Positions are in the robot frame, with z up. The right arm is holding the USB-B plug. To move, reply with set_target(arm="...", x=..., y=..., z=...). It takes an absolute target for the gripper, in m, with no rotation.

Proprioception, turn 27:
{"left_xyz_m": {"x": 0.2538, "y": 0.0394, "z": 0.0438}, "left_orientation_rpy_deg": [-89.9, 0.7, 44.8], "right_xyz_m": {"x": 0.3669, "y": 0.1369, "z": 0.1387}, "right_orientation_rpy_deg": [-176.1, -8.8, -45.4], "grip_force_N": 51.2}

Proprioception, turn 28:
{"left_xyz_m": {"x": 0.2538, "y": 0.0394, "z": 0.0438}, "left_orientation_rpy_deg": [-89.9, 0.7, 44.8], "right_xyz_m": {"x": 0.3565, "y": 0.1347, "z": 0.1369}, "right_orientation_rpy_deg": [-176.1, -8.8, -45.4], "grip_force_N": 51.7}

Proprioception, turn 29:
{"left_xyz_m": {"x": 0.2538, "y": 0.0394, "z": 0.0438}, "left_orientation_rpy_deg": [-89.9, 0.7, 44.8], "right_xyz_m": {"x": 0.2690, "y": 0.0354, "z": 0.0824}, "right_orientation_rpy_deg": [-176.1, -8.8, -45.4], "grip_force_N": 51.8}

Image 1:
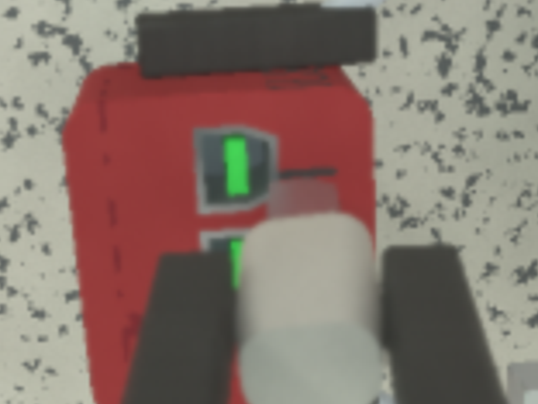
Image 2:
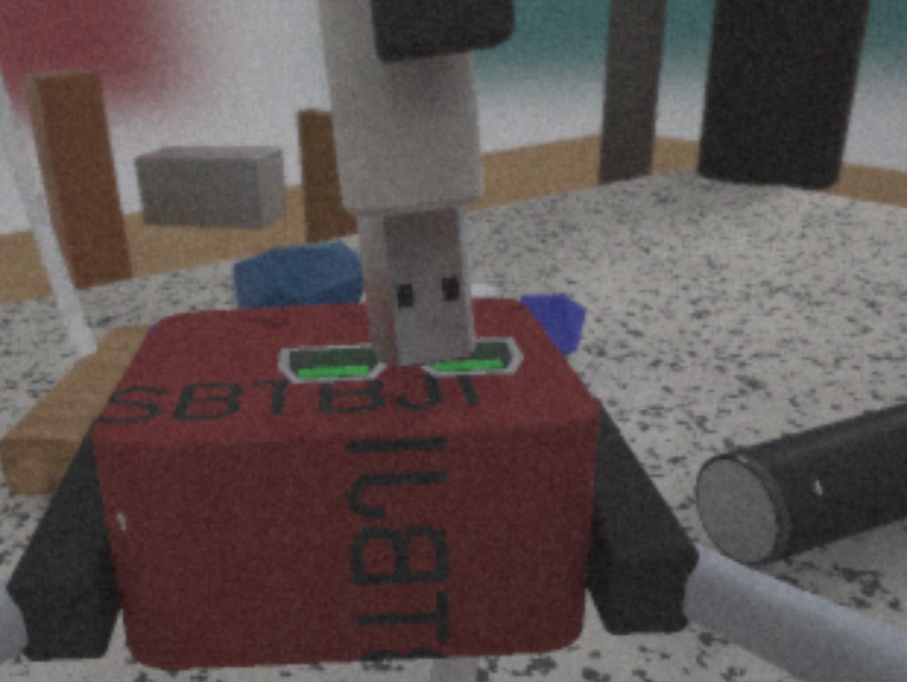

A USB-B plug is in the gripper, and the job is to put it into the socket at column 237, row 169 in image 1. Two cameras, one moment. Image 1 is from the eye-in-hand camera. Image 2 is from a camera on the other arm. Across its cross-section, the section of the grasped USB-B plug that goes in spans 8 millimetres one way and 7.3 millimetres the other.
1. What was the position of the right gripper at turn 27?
{"x": 0.3669, "y": 0.1369, "z": 0.1387}
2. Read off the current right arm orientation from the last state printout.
[-176.1, -8.8, -45.4]
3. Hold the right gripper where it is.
set_target(arm="right", x=0.2690, y=0.0354, z=0.0824)
